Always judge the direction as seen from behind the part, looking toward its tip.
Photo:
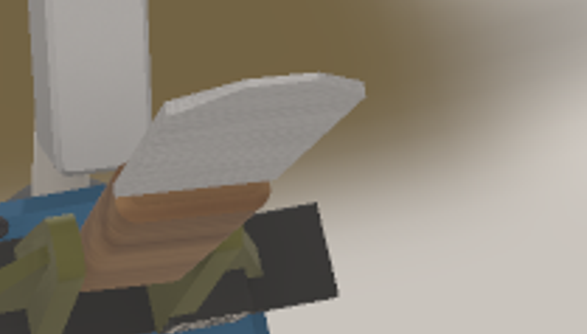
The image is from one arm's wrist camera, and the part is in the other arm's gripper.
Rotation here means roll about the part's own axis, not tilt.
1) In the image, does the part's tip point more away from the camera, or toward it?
Toward
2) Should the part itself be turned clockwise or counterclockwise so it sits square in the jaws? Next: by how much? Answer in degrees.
4° clockwise
